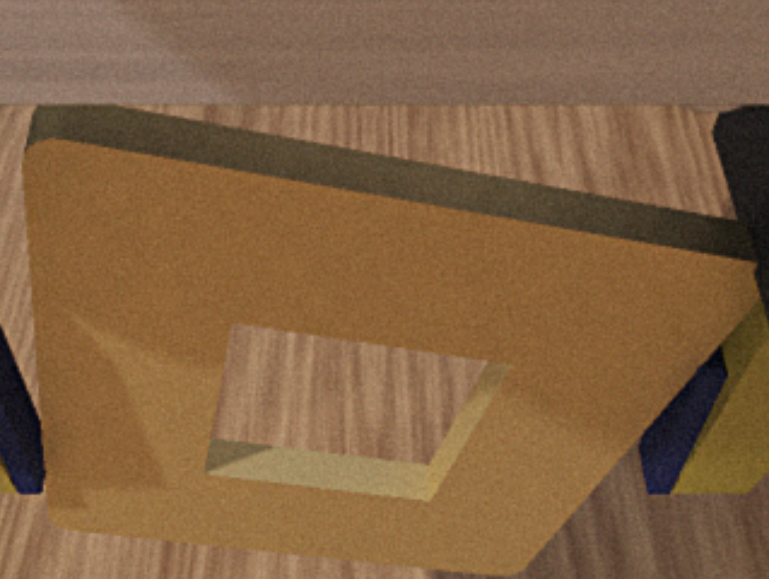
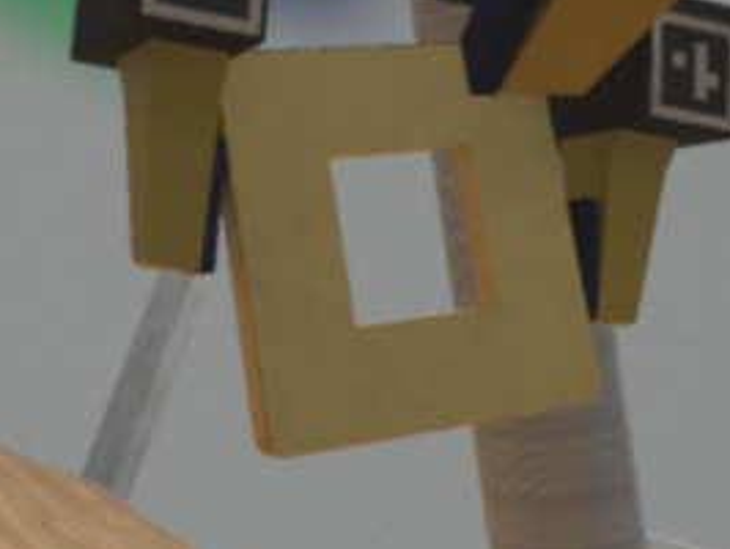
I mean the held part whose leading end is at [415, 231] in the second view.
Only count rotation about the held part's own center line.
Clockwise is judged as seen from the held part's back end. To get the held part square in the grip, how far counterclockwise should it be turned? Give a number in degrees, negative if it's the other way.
12.6
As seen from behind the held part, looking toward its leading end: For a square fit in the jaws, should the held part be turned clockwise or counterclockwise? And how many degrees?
Counterclockwise, 12.6°
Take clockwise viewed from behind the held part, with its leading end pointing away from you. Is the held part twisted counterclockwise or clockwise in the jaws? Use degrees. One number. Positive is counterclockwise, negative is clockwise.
-12.6
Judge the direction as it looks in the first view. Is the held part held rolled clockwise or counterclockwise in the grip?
Clockwise
